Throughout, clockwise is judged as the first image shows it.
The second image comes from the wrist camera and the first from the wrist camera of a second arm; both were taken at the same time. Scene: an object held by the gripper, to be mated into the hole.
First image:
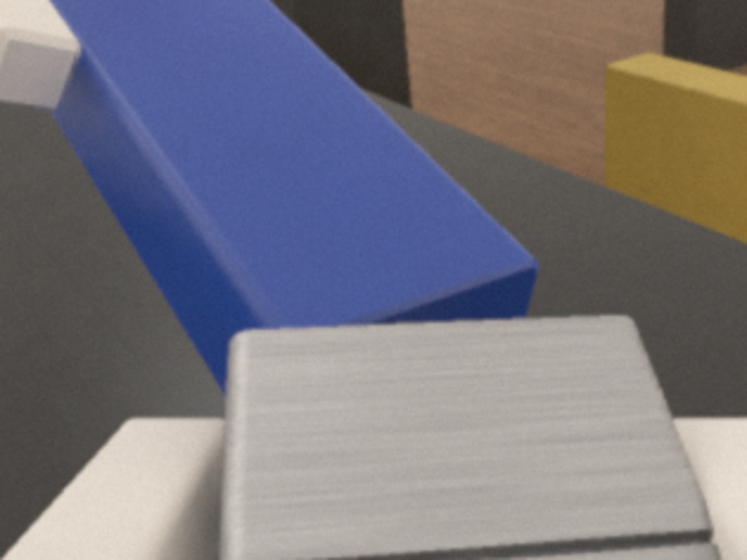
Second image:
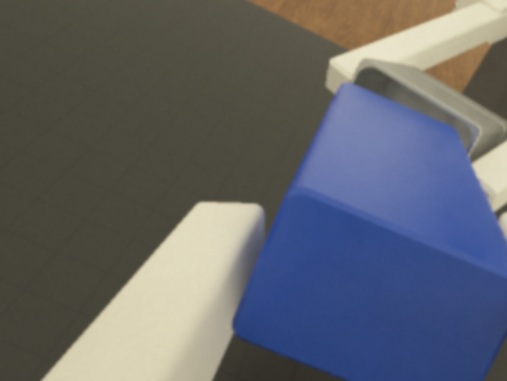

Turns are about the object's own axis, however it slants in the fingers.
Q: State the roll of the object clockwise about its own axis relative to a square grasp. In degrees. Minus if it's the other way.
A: -22
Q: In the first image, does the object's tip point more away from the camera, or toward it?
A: Toward
